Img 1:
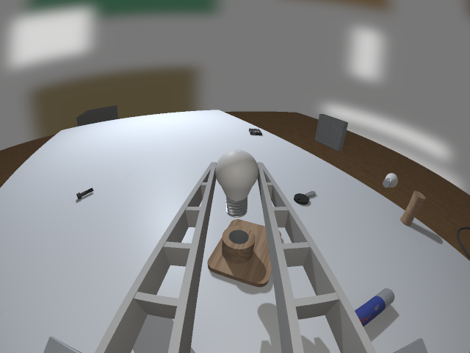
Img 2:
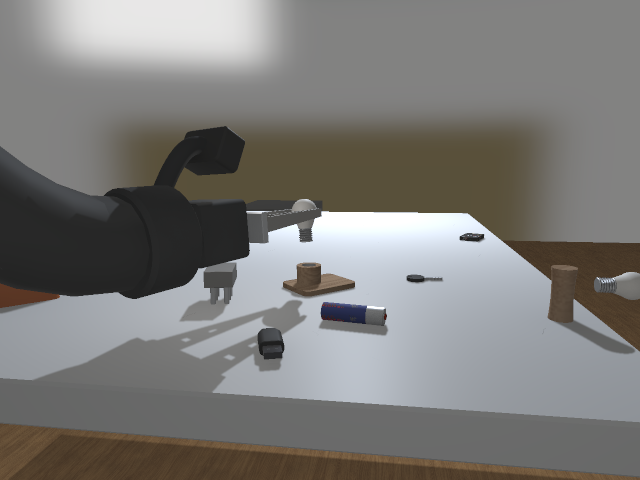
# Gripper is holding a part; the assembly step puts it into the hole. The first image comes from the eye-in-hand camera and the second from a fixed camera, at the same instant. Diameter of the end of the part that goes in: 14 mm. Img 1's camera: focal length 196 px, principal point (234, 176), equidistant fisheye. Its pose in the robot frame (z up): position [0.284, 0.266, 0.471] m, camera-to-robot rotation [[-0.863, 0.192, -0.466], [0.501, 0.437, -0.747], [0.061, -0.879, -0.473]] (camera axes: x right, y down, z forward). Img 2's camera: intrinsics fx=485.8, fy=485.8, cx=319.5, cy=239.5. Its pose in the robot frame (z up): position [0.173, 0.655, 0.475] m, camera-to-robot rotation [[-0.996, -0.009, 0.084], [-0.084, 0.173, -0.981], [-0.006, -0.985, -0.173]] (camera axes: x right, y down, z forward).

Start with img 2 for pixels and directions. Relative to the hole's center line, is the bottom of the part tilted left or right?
Right
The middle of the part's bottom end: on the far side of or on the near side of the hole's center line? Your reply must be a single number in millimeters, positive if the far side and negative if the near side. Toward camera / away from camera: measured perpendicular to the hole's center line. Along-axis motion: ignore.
+2.0
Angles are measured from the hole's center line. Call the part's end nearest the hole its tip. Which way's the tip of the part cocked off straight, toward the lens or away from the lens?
Toward
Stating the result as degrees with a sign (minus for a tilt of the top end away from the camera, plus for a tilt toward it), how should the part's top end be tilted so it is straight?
+2°
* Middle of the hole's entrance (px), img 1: (238, 236)
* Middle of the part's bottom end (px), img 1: (236, 211)
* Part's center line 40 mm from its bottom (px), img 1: (236, 154)
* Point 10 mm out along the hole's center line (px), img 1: (239, 226)
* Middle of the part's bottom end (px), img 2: (306, 241)
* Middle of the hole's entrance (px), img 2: (308, 264)
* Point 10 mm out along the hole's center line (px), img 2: (308, 255)
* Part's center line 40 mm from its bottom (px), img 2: (303, 201)
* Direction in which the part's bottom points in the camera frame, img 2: [0.06, 0.99, 0.14]
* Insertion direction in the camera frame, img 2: [0.01, 0.98, 0.17]
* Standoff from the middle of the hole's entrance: 23.7 mm
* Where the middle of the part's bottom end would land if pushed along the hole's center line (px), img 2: (306, 264)
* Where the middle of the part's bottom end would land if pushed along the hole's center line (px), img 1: (234, 236)
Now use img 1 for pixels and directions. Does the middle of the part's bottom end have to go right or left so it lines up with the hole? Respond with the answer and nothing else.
Right
